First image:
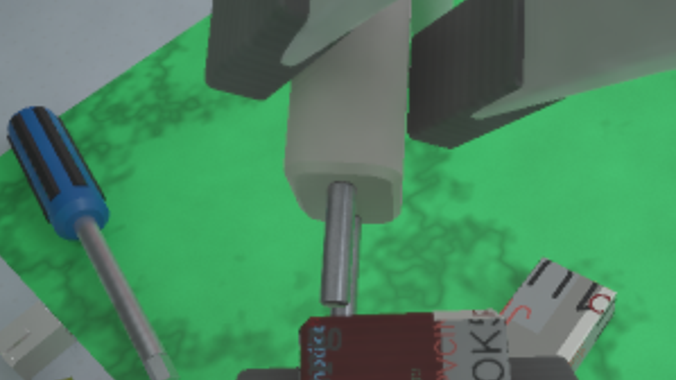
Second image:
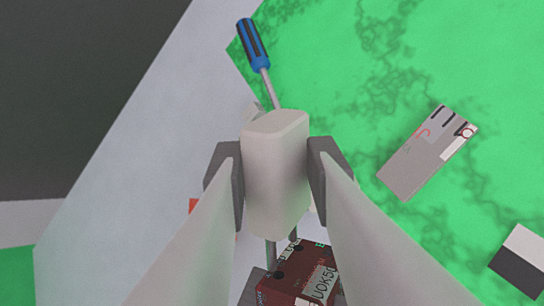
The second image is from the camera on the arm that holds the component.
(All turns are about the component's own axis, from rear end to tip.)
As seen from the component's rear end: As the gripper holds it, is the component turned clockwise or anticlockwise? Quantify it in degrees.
31° clockwise
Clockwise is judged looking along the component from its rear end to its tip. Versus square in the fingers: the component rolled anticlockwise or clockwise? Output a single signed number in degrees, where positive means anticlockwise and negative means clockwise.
-31
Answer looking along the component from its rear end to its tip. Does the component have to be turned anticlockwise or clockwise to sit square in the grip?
Anticlockwise
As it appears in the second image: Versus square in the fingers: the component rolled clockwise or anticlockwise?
Clockwise
